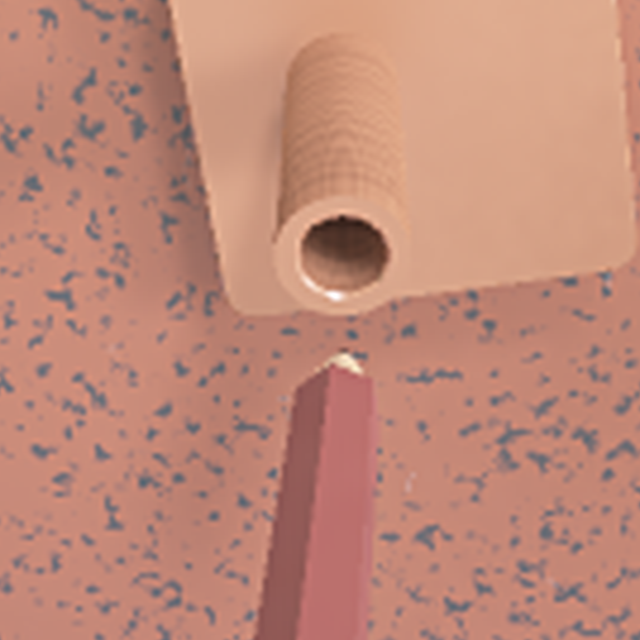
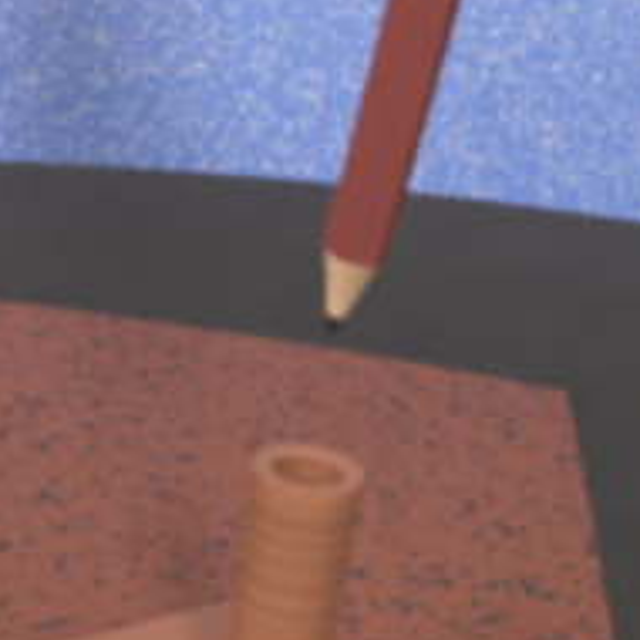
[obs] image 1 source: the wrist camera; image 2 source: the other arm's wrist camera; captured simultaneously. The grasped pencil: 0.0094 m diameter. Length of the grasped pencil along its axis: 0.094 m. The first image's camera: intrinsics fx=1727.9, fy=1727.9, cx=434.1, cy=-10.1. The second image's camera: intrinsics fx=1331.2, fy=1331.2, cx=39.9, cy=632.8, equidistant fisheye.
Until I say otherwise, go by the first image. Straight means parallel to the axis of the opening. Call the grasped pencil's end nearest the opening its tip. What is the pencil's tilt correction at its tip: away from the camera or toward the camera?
The tip needs 10° toward the camera.
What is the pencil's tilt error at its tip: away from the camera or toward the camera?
The tip is off by 10° away from the camera.
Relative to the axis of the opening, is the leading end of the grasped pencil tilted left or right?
right
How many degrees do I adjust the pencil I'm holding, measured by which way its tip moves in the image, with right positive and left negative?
-3°
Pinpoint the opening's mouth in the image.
(343, 256)
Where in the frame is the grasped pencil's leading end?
(343, 353)
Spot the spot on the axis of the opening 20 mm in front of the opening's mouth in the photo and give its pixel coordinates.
(343, 349)
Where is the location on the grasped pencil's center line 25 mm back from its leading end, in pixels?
(331, 460)
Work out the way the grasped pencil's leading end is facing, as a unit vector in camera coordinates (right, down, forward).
[-0.01, -0.21, 0.98]
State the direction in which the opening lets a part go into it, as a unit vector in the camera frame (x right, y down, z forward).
[-0.05, -0.37, 0.93]
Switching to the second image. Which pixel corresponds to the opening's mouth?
(308, 468)
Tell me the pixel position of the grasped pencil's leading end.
(330, 333)
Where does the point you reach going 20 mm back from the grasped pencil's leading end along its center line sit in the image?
(367, 206)
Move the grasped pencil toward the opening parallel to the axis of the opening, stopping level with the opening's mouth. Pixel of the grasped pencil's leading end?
(311, 470)
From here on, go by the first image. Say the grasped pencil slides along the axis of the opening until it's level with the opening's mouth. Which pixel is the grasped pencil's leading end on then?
(343, 252)
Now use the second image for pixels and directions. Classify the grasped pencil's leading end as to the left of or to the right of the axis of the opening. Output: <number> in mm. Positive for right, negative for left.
0.4
